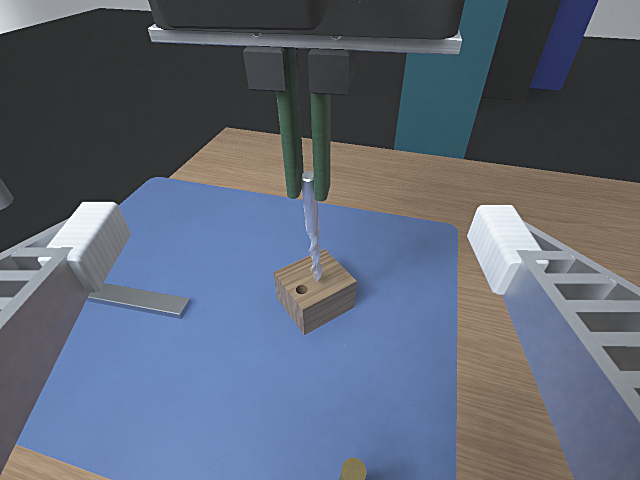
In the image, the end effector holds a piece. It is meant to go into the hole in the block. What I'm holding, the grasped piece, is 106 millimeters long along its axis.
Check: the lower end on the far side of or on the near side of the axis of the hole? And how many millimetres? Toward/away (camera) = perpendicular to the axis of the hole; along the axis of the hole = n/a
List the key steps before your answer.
Lower end at (316, 277), hole at (301, 289)
Gap along the axis ≈ 8.4 mm
Pushed straight in, it lands at (316, 284)
Its miss has a component of 4.5 px to the far side
Scale that way ≈ 0.93 px/mm
Offset = 4.5 / 0.93 = 4.8 mm
So: Far side, 4.8 mm
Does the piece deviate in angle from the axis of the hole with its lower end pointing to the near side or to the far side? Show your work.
Lower end at (316, 277)
50 mm back along its center line: (313, 237)
If it were straight, that would be at (315, 230)
The difference has a component of 6.3 px to the near side
At about 0.92 px/mm, that's 6.3 / 0.92 = 6.8 mm
Its top leans asin(6.8 / 50) = 8° that way, so its lower end points to the far side
So: Far side
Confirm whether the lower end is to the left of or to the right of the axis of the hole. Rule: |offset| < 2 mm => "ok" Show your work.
Lower end at (316, 277), hole at (301, 289)
Gap along the axis ≈ 8.4 mm
Pushed straight in, it lands at (316, 284)
Its miss has a component of 15.3 px right
Scale that way ≈ 1.22 px/mm
Offset = 15.3 / 1.22 = 12.5 mm
So: Right
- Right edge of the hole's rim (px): (307, 289)
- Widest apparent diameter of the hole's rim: 12 px
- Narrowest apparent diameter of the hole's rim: 9 px
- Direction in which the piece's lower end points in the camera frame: [0.04, 0.65, 0.76]
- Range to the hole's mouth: 30.2 cm
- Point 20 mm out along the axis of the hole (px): (300, 272)
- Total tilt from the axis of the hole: 8°
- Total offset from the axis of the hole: 13.4 mm
